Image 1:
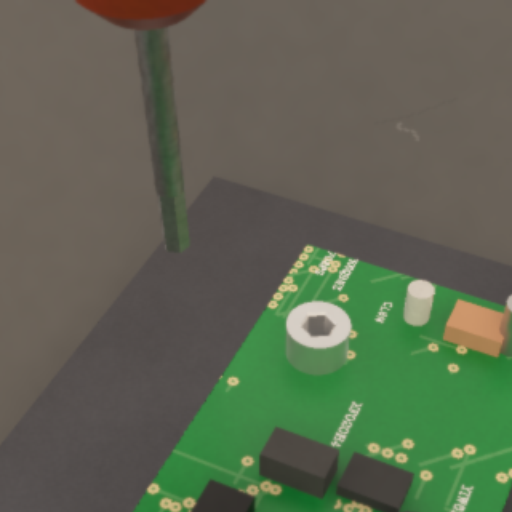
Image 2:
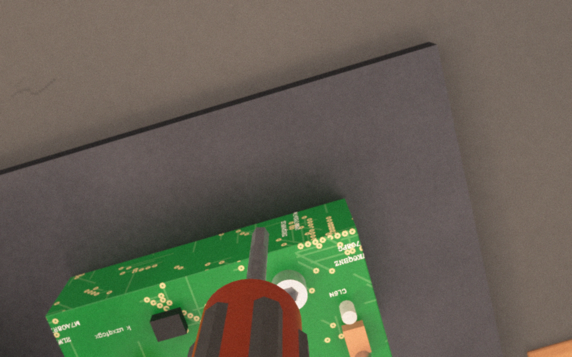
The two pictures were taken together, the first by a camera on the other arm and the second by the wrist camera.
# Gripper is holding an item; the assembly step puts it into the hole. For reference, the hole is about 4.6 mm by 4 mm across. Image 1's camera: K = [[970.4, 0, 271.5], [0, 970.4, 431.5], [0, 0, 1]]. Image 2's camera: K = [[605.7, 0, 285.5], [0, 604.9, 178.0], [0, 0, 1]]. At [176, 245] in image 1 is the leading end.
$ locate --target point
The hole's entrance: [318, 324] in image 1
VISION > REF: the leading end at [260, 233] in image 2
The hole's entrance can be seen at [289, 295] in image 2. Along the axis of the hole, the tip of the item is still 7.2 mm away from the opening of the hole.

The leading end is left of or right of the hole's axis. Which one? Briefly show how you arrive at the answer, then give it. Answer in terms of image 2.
Leading end at [260, 233], hole at [289, 295]
Gap along the axis ≈ 7.2 mm
Pushed straight in, it lands at [260, 221]
Its miss has a component of 24.8 px left
Scale that way ≈ 4.07 px/mm
Offset = 24.8 / 4.07 = 6.1 mm
=> Left

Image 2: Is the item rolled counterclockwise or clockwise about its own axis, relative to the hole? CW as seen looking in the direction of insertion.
Clockwise

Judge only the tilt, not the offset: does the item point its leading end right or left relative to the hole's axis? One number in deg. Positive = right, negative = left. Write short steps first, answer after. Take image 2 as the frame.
Leading end at [260, 233]
30 mm back along its center line: [254, 298]
If it were straight, that would be at [260, 297]
The difference has a component of 6.7 px left
At about 5.5 px/mm, that's 6.7 / 5.5 = 1.2 mm
Its back end leans asin(1.2 / 30) = 2° that way, so its leading end points right
=> +2

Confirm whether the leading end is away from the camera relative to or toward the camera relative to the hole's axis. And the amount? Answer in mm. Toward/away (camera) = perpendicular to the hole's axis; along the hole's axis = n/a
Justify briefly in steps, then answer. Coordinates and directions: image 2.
Image 2: leading end at [260, 233], hole at [289, 295]
Image 1: leading end at [176, 245], hole at [318, 324]
Let g be the gap along the axis, d the offset away from image 2's camera, and s the offset to the right in image 2
s ≈ -6.1 mm
In image 2 it looks -14.6 mm out along the axis: 0.48 g + 0.88 d + 0.04 s = -14.6
In image 1 it looks 9.5 mm out along the axis: 0.7 g - 0.39 d + 0.6 s = 9.5
Solving: g = 7.4 mm, d = -20.4 mm
=> Toward, 20.4 mm

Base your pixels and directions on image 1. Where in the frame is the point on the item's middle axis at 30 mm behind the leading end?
[153, 48]

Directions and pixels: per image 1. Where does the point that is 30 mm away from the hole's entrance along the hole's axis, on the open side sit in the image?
[332, 141]

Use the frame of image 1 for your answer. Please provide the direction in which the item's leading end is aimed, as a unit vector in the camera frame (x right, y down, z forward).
[0.01, 0.59, 0.81]

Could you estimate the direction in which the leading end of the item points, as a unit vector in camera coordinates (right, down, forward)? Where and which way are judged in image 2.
[0.00, -0.31, 0.95]

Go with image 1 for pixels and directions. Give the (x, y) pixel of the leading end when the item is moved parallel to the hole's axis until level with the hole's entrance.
[179, 283]
